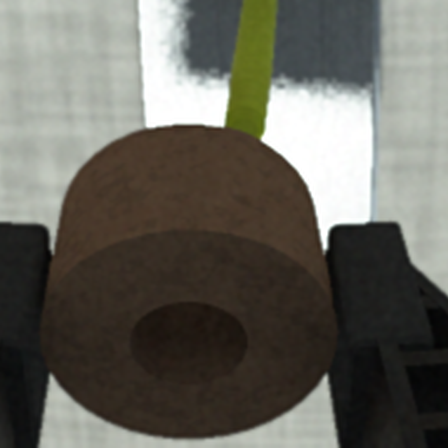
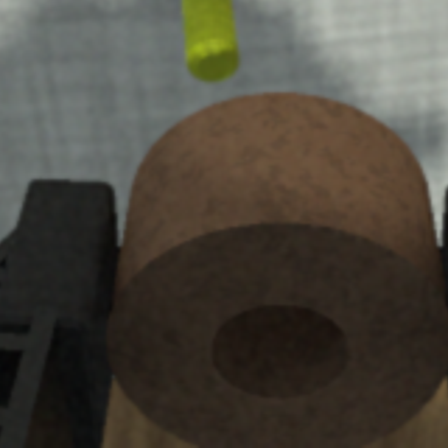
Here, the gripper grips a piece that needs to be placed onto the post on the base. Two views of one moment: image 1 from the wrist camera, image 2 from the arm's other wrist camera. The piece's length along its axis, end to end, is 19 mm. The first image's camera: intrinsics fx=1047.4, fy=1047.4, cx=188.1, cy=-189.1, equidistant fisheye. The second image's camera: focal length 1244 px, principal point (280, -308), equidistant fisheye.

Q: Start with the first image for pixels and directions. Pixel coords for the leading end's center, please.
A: (188, 228)

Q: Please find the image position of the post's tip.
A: (244, 130)

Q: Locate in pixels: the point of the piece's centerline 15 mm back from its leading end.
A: (188, 315)

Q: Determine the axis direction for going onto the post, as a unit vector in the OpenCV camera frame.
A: [0.11, -0.16, 0.98]

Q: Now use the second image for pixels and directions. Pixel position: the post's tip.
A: (213, 67)

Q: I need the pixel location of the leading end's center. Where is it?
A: (279, 214)

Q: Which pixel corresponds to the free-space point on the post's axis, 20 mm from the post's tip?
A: (226, 183)

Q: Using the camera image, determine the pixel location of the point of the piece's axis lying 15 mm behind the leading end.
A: (279, 318)

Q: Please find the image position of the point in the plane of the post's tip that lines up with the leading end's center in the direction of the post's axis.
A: (256, 65)

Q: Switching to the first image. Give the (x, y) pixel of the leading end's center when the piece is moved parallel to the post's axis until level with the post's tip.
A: (208, 129)

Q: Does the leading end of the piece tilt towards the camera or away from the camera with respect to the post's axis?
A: Towards

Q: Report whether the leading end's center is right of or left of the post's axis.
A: Left

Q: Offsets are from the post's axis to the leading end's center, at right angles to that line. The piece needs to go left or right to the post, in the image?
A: Right

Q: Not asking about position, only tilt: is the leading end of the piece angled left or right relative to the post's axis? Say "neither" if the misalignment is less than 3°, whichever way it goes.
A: Left

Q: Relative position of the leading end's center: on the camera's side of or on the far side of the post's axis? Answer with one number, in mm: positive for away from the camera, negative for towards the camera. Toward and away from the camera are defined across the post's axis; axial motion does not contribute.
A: +0.7

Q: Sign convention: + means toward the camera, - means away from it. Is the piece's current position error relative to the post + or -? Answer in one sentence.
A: The error is -.

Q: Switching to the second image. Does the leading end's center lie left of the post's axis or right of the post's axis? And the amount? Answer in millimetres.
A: Right, 4.8 mm

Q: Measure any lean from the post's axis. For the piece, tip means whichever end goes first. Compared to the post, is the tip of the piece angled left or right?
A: Right.

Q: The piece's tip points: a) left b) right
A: b
